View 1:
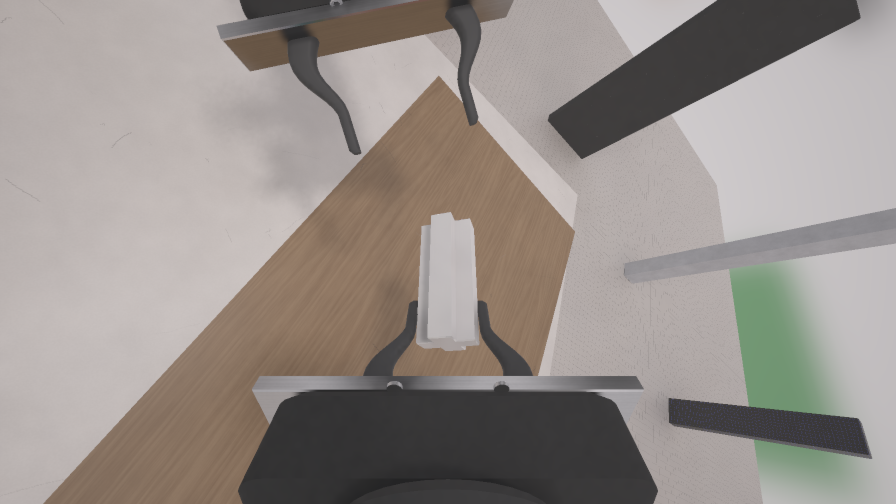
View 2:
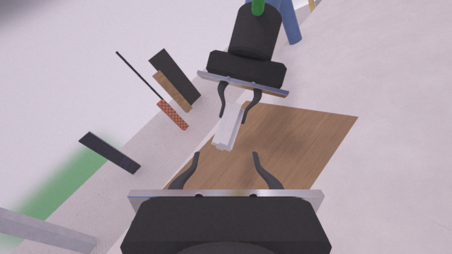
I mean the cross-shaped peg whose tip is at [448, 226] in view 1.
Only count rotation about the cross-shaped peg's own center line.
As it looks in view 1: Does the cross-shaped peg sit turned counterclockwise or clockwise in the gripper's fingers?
Counterclockwise
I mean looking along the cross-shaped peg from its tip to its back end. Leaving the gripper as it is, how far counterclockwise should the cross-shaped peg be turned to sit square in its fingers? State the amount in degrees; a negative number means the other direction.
16
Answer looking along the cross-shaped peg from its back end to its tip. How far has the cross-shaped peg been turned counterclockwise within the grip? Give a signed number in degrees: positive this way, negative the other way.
16
